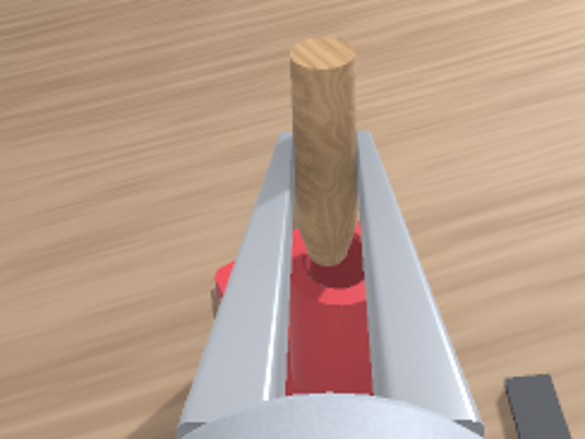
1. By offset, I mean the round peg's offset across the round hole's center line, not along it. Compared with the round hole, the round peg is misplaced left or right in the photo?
Left

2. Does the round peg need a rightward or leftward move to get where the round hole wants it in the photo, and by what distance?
Rightward, 3.1 mm

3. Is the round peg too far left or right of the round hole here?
left
